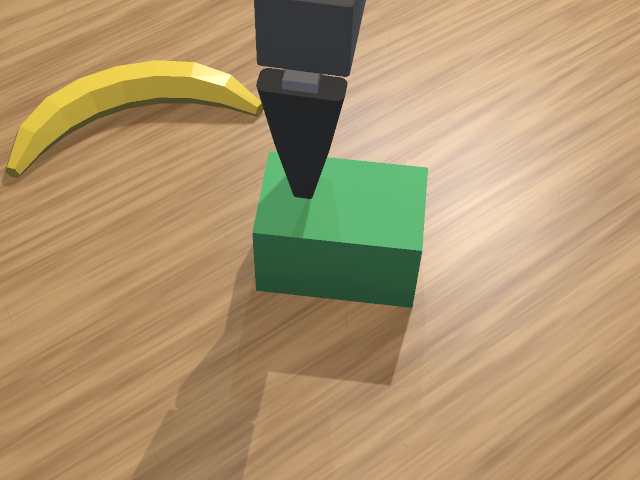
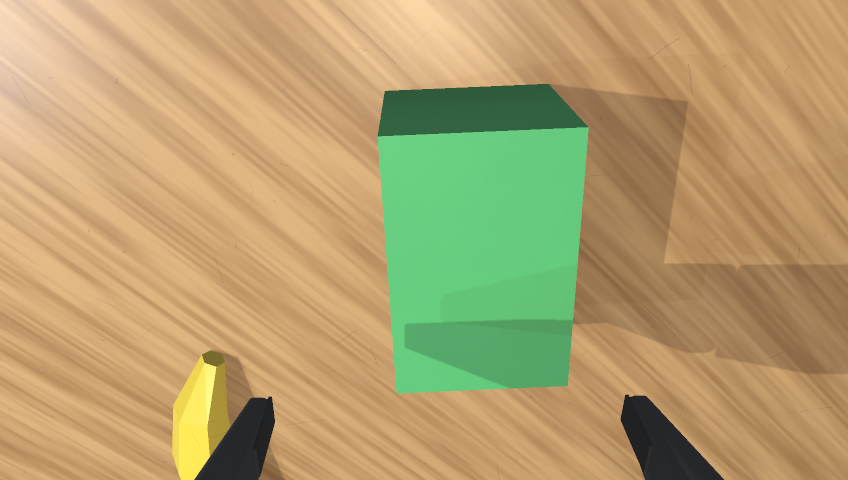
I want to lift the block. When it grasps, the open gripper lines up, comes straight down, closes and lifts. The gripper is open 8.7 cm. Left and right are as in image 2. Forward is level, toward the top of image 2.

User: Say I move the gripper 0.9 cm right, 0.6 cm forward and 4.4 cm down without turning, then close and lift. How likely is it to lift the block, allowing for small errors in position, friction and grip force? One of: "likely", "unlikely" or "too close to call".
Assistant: too close to call

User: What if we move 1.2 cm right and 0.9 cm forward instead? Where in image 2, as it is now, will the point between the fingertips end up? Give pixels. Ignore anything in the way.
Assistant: (500, 378)

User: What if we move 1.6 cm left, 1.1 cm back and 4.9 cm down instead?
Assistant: (391, 331)

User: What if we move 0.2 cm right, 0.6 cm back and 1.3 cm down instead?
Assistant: (454, 391)

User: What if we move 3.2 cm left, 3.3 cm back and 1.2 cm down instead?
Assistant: (335, 469)

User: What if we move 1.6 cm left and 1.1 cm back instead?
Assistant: (388, 441)

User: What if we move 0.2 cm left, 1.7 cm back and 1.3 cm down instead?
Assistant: (439, 425)

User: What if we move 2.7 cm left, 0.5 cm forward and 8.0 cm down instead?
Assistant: (360, 246)

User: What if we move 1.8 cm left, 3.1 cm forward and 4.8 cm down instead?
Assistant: (381, 215)
